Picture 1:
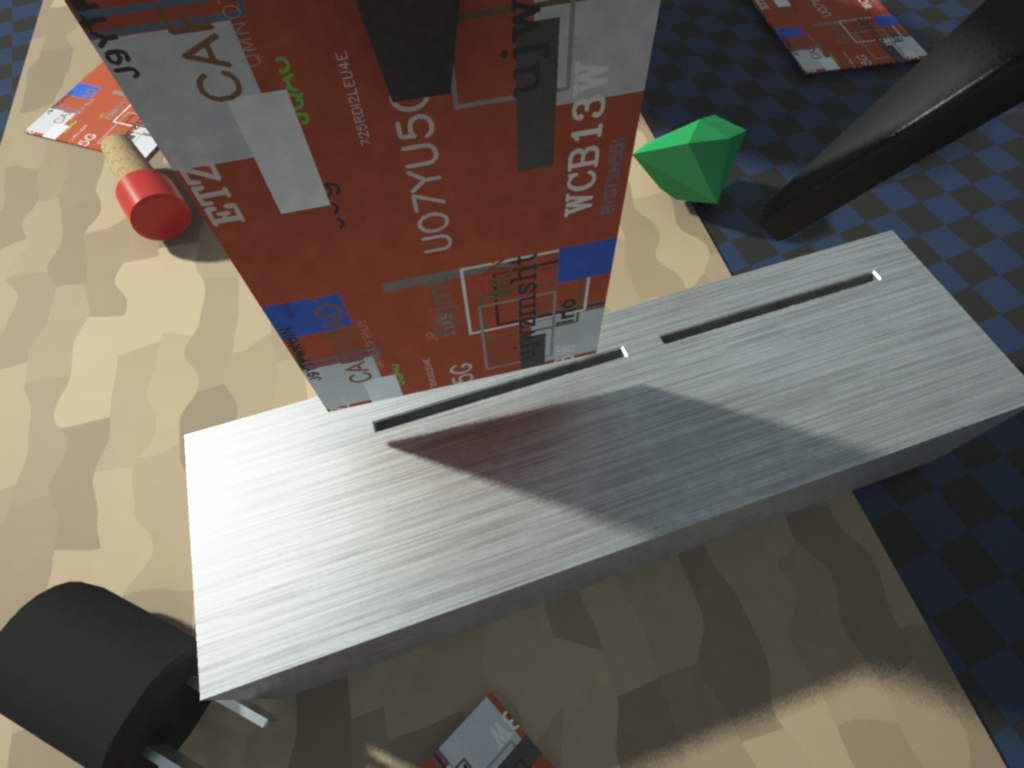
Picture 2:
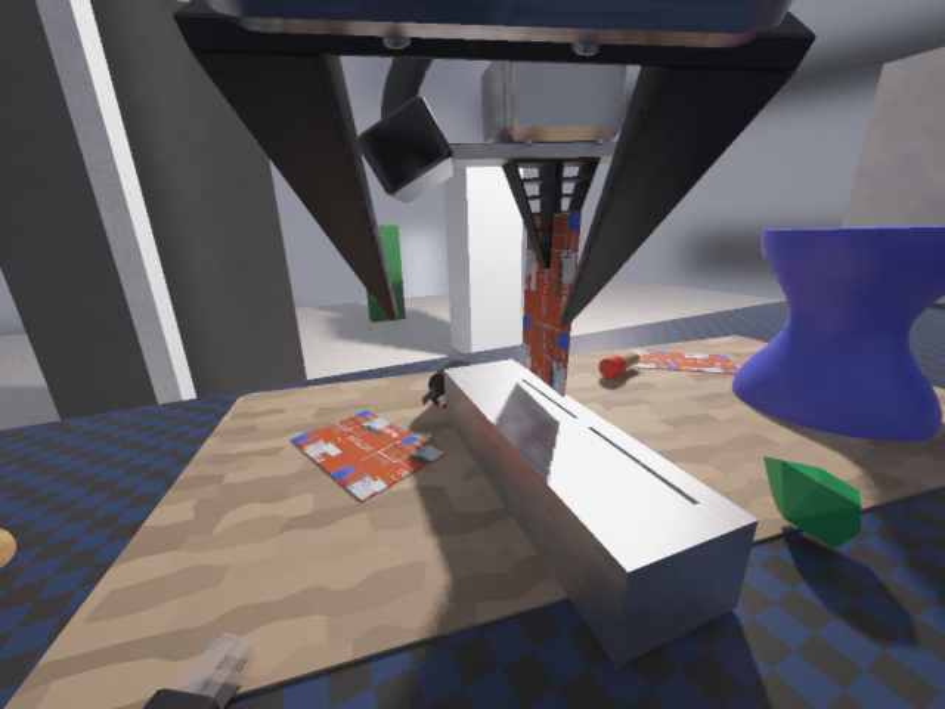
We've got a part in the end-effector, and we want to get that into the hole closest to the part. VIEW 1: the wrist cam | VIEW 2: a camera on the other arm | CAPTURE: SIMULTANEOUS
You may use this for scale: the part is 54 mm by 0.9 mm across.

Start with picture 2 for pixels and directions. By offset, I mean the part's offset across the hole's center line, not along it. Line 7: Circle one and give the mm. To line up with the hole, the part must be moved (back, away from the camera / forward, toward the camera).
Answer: Forward, toward the camera, 6.7 mm
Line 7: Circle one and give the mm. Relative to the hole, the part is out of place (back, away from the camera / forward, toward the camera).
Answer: Back, away from the camera, 6.7 mm
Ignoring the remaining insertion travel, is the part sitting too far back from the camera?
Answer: Yes.
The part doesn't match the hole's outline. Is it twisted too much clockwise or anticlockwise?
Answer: clockwise
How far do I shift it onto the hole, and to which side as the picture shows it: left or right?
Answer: 3.8 mm to the right
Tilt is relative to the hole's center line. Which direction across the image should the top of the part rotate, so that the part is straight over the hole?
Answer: Left
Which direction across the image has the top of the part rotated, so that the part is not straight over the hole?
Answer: Right
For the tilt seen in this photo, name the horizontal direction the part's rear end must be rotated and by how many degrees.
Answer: Left, 2°
